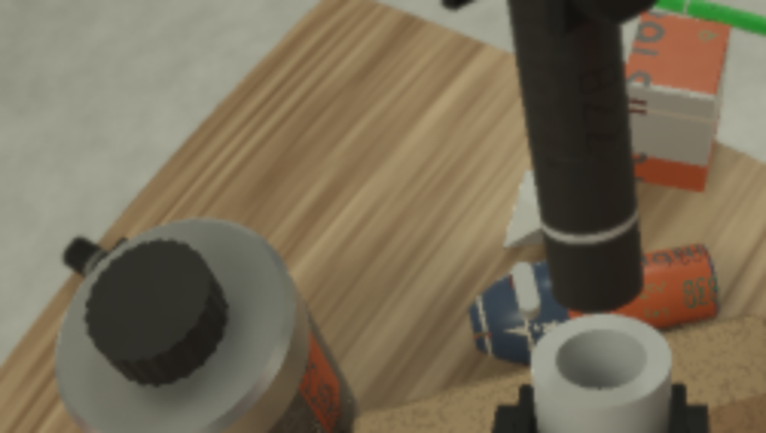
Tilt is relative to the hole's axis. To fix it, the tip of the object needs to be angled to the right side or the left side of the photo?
It needs to be angled to the left side.
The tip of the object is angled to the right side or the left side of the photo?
It is angled to the right side.
